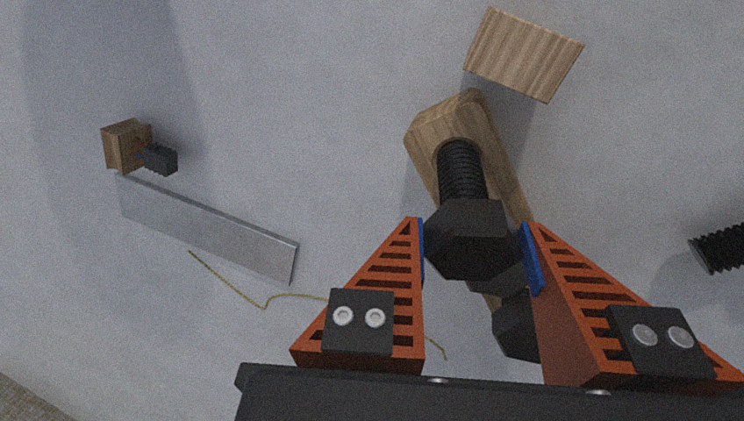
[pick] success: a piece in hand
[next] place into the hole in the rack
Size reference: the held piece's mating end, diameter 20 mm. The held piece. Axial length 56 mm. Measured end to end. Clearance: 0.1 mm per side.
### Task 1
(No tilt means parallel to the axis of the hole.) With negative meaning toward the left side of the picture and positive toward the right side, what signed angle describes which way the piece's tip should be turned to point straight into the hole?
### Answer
+11°
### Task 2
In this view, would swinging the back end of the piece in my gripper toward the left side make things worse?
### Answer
No
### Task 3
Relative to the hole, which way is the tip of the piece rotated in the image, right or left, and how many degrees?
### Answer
Left, 11 degrees
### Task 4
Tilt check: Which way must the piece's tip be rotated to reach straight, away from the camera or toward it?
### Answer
The tip must be rotated 17° away from the camera.
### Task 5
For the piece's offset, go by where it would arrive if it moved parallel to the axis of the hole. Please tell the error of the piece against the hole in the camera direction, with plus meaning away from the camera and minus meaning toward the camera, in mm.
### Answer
-2.7 mm
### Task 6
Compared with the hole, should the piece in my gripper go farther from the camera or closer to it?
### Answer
It should go farther from the camera.
